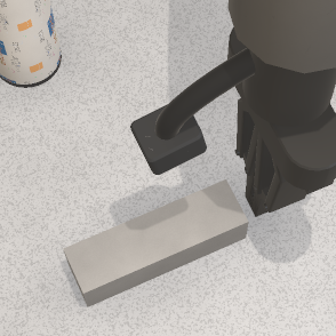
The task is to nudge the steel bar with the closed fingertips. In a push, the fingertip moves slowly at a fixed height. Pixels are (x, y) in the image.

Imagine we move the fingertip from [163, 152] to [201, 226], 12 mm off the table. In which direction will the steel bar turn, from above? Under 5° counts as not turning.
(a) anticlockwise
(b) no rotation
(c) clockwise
c
